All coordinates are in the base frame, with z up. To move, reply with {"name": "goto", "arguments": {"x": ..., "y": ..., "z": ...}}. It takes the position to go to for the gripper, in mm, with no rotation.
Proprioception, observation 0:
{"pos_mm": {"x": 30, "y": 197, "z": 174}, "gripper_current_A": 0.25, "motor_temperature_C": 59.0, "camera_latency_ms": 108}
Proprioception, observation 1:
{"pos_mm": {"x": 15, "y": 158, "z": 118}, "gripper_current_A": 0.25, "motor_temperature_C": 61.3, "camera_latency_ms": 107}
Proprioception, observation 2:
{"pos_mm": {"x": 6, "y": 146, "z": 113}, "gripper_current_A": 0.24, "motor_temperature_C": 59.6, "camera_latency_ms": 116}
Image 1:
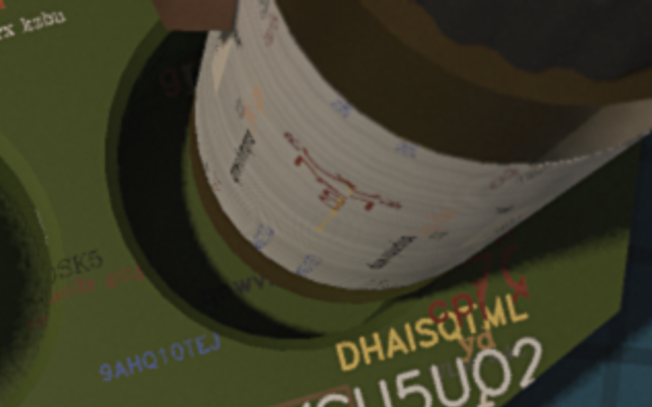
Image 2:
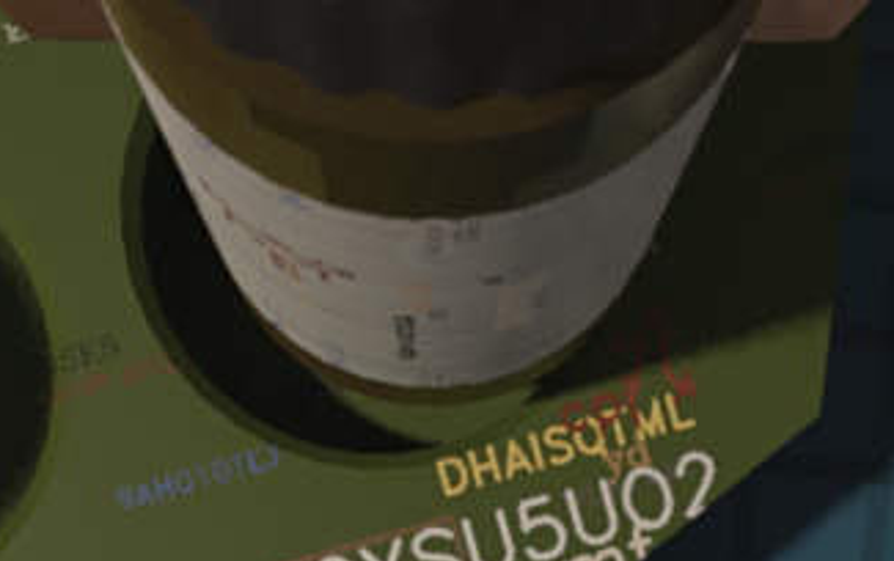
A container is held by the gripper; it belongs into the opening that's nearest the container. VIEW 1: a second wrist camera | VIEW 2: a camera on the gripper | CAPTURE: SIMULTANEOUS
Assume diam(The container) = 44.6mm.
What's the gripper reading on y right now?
146 mm

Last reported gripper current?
0.24 A

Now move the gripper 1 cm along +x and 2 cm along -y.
{"name": "goto", "arguments": {"x": 16, "y": 126, "z": 113}}

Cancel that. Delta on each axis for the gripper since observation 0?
{"x": -24, "y": -51, "z": -61}
